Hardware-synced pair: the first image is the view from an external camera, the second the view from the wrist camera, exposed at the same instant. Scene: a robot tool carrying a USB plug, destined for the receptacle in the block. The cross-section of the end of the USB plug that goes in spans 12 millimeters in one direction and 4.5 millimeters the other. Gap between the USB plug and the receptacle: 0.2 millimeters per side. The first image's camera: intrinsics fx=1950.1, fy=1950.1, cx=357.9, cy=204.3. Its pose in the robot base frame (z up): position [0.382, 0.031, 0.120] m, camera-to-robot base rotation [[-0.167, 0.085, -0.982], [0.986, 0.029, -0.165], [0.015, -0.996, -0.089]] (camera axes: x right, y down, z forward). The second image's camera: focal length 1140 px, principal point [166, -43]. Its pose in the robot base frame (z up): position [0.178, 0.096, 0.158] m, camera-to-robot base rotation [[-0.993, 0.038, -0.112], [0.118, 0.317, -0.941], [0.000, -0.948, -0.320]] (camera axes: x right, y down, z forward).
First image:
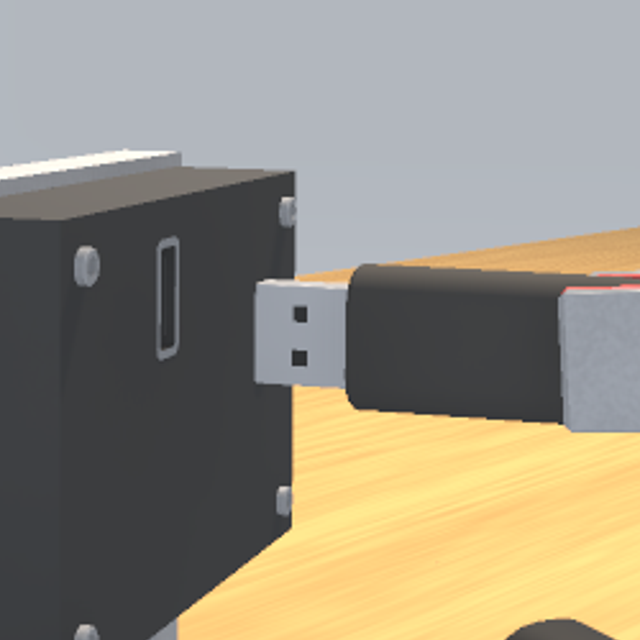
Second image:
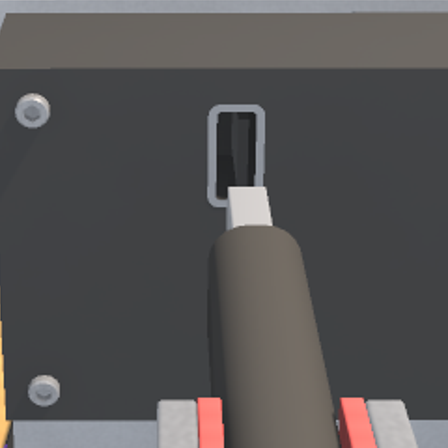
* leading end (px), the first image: [260, 330]
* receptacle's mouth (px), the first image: [168, 297]
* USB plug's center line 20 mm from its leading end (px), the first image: [421, 340]
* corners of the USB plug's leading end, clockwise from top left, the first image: [254, 283], [266, 278], [265, 376], [253, 383]
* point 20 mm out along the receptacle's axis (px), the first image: [325, 306]
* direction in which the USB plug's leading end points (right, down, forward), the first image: [-0.96, -0.04, 0.27]
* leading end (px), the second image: [245, 230]
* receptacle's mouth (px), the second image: [236, 156]
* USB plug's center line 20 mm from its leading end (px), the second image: [259, 338]
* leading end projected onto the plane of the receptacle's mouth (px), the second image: [239, 180]
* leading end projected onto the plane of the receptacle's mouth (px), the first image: [169, 325]
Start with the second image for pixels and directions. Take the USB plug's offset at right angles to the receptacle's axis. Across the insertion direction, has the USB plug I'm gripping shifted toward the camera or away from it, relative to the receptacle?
It has shifted away from the camera.
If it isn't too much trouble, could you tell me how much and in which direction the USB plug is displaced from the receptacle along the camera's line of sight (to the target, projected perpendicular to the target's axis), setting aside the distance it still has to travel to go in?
3 mm away from the camera
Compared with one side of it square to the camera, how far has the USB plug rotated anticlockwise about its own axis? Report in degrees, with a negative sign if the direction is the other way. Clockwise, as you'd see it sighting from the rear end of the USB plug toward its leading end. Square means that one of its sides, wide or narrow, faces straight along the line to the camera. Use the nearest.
-8
